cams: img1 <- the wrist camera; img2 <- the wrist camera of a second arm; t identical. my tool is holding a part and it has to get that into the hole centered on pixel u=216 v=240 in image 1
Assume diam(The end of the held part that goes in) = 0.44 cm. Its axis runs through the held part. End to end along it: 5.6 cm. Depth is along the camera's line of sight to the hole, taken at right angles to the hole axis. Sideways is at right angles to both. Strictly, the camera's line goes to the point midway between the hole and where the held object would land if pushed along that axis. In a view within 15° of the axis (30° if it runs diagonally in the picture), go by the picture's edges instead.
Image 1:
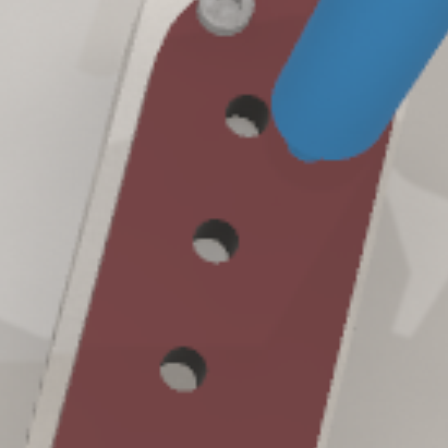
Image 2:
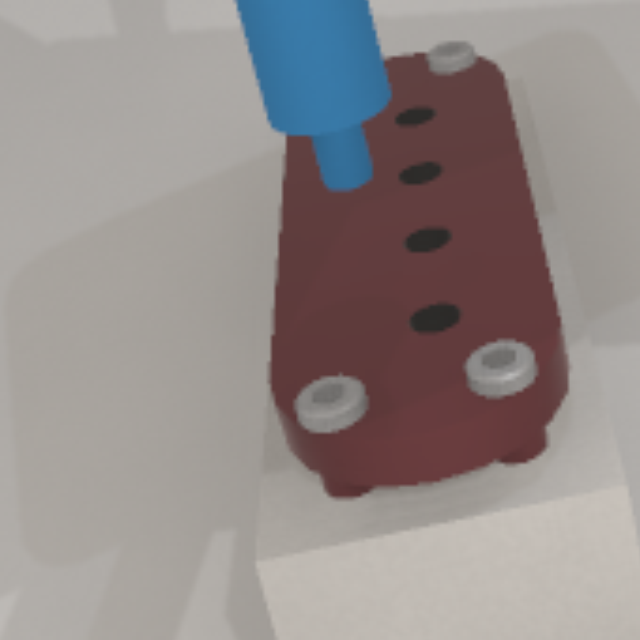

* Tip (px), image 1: (308, 140)
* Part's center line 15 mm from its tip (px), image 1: (356, 60)
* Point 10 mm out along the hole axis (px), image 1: (239, 198)
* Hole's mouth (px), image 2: (427, 239)
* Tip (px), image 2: (349, 178)
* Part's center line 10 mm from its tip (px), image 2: (321, 73)
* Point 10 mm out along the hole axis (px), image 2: (404, 145)
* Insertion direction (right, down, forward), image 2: [0.17, 0.86, 0.49]
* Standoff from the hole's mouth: 11.1 mm
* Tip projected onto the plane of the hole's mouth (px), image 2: (377, 287)
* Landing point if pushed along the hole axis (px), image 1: (279, 191)
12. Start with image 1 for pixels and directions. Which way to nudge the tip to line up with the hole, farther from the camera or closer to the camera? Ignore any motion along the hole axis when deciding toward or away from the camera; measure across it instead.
Closer
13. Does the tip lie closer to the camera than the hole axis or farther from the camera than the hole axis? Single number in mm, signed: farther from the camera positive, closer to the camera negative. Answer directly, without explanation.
7.7
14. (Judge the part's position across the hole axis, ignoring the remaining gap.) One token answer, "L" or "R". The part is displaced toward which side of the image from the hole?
R
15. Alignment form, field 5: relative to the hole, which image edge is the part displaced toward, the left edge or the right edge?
Right edge
